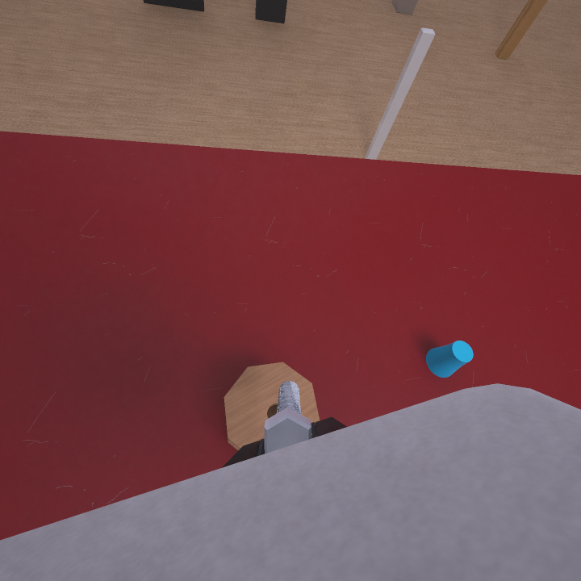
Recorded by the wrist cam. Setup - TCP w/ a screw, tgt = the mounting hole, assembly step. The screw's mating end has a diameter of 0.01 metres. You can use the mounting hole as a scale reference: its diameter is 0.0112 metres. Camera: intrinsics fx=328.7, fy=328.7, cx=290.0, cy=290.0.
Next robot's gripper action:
Swing the screw's back end 8 degrees to the right and 29 degrees toward the top of the picture, pivoting on its bottom. Move the screw 2 mm to the left and 6 mm toward the bottom of the picture. Then slide it straight in.
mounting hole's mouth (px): [276, 413]
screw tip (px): [289, 390]
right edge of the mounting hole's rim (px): [286, 413]
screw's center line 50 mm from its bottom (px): [288, 436]
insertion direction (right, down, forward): [-0.16, 0.47, 0.87]
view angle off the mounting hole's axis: 10 degrees
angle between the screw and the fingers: 0 degrees
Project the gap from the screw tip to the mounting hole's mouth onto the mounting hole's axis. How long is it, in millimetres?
Hard to tell when looking along the axis: roughly 26 to 48 mm. A side view would settle it.
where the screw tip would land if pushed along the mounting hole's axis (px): [279, 402]
